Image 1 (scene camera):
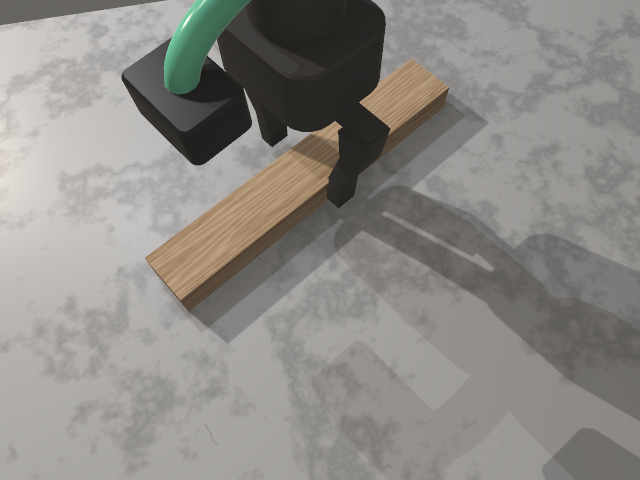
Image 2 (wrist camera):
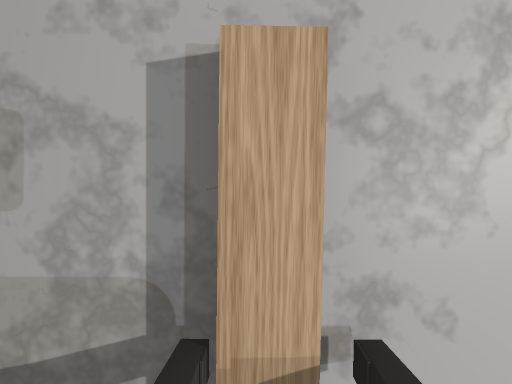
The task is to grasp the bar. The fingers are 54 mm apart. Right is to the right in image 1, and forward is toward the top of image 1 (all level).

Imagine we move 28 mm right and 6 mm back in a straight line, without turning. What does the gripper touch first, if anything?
The bar
